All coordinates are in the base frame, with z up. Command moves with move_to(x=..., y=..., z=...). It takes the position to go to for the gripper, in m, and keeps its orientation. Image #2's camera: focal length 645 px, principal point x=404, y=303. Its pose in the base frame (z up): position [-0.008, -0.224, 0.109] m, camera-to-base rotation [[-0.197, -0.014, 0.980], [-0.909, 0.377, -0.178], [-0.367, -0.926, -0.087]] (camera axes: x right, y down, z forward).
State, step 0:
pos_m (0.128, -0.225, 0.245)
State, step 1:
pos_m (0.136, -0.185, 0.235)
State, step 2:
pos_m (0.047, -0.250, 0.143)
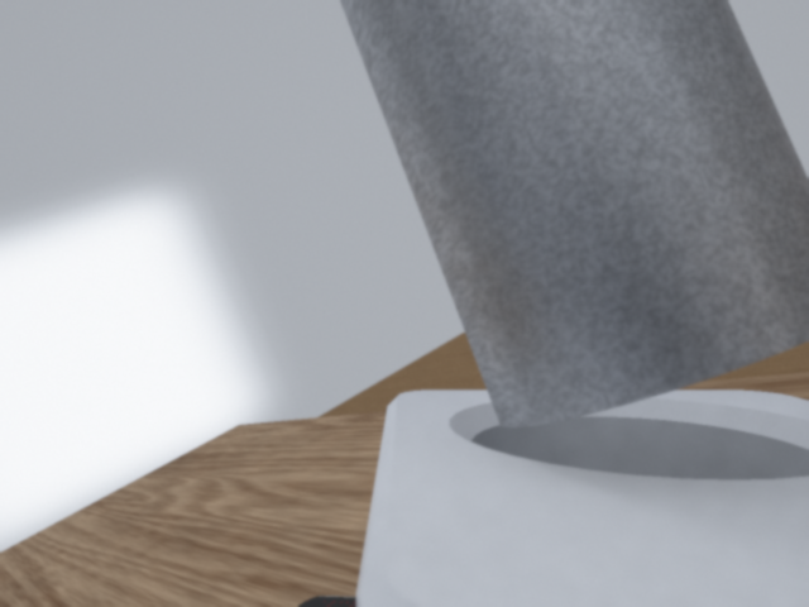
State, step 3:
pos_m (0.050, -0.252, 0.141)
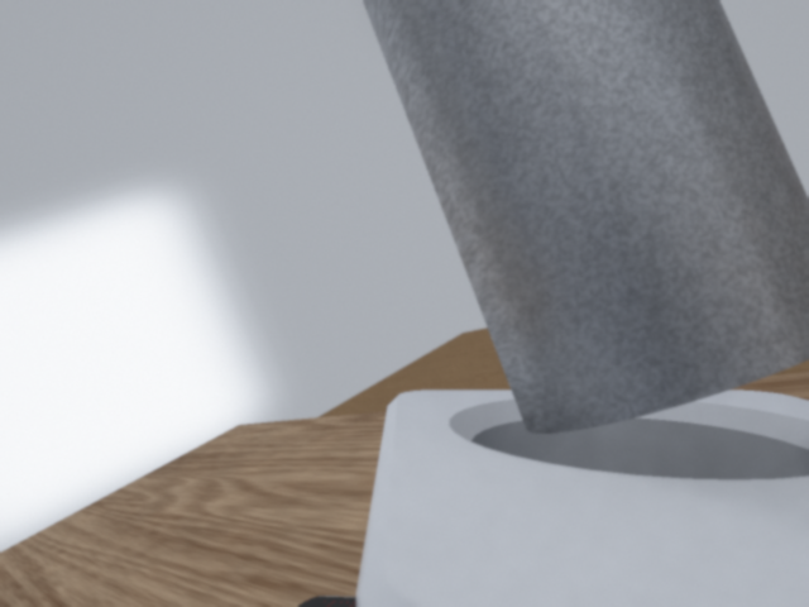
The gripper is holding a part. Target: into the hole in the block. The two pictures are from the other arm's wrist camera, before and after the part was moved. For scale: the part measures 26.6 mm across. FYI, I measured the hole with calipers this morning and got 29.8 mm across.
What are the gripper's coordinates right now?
(0.050, -0.252, 0.141)

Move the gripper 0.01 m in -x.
move_to(x=0.040, y=-0.252, z=0.141)
